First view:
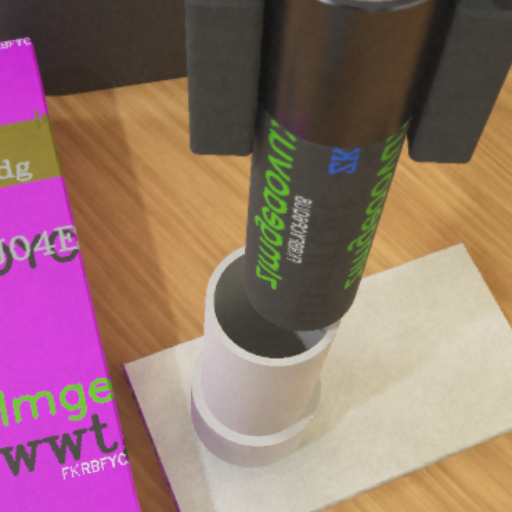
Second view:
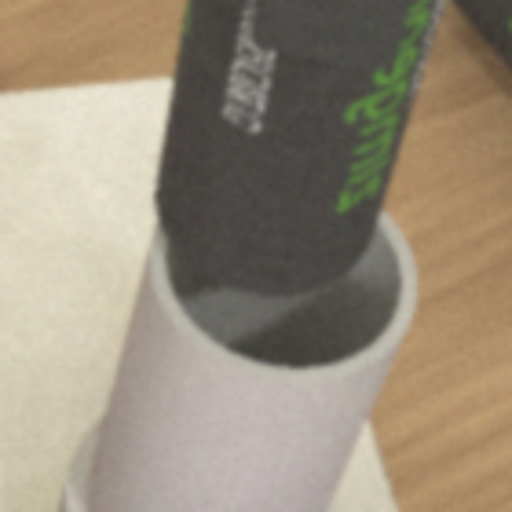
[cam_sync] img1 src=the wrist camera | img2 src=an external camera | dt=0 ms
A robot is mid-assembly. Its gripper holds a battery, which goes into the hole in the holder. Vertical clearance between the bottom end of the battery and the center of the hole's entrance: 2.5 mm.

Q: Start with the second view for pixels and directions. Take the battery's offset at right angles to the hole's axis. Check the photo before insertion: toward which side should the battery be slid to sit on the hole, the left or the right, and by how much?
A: The right, 3.1 mm

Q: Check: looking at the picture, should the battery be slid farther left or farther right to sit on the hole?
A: Farther right

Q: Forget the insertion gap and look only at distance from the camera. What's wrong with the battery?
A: Too far from the camera.

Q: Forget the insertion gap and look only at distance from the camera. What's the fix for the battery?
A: Move it toward the camera.

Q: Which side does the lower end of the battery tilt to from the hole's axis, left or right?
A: Right

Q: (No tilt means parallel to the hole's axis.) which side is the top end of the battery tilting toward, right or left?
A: left

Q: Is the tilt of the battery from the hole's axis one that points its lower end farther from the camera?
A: Yes

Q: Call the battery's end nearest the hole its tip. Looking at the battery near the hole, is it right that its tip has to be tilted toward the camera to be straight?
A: Yes

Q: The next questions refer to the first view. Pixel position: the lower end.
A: [300, 280]

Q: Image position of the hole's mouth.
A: [274, 301]

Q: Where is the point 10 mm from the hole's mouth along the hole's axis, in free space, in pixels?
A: [280, 273]

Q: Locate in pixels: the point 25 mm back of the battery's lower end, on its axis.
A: [317, 189]

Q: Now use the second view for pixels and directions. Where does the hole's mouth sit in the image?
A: [283, 268]

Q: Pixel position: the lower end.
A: [264, 206]

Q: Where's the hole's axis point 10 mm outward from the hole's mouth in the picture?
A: [309, 195]

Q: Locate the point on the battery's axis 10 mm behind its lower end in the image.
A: [282, 131]

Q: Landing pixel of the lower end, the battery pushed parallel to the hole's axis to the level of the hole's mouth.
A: [259, 224]

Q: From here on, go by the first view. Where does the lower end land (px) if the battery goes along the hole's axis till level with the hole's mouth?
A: [298, 287]

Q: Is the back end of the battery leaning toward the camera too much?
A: No

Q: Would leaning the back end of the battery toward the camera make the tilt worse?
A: No
